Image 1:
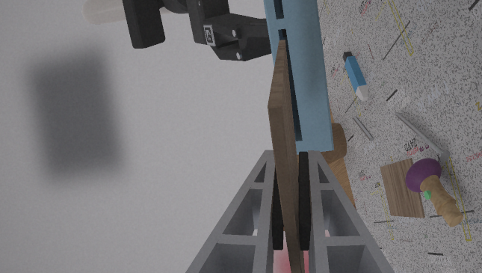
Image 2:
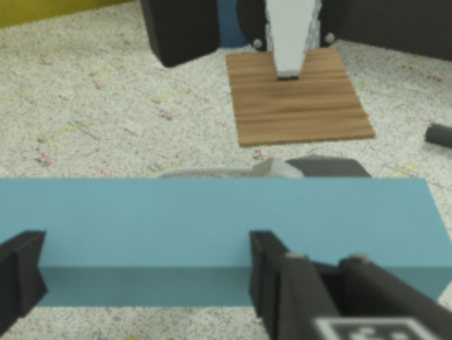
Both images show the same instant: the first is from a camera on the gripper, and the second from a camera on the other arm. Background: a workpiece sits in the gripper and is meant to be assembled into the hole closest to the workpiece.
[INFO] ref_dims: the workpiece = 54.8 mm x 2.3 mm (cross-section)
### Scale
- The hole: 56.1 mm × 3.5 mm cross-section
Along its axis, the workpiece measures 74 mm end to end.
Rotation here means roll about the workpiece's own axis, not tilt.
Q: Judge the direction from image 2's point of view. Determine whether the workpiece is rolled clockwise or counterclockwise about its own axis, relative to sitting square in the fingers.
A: clockwise

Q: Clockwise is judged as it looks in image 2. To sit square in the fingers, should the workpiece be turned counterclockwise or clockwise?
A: counterclockwise

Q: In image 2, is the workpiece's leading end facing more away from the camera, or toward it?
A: toward
